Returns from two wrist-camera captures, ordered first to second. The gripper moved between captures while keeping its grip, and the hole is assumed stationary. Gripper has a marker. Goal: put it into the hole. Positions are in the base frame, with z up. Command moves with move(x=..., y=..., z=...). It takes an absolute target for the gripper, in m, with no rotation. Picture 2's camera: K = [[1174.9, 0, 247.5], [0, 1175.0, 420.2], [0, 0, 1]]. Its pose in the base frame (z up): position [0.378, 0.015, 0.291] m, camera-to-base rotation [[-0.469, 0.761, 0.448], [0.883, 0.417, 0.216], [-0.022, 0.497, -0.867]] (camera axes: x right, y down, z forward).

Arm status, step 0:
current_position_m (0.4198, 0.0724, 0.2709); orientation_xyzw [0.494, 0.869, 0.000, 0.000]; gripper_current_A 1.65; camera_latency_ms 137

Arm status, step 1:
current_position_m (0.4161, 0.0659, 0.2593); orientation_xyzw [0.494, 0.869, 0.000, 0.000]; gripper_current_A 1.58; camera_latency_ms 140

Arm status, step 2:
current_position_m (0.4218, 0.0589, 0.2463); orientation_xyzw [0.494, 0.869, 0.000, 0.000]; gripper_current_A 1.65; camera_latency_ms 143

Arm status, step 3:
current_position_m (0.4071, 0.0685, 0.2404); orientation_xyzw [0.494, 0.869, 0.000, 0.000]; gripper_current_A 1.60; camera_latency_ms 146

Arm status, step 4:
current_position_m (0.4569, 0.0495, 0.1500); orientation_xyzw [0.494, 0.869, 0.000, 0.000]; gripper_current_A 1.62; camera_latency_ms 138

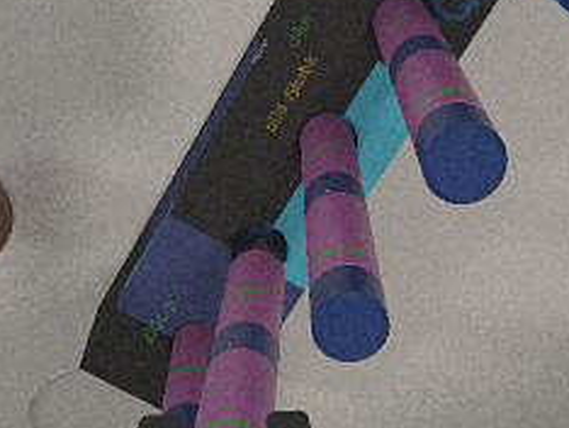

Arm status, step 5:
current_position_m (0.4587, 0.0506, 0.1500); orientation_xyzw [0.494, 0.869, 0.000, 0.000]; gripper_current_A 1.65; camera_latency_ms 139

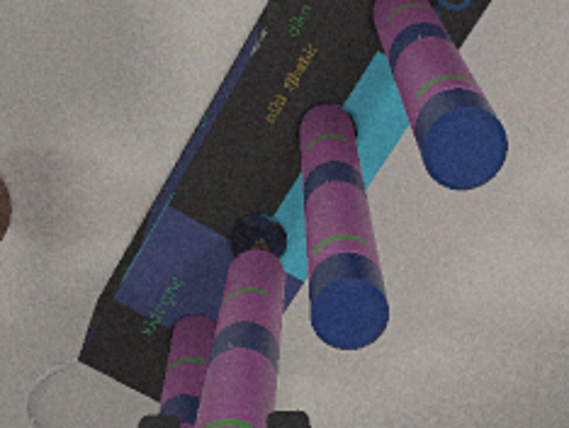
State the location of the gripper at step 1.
(0.4161, 0.0659, 0.2593)
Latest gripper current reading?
1.65 A
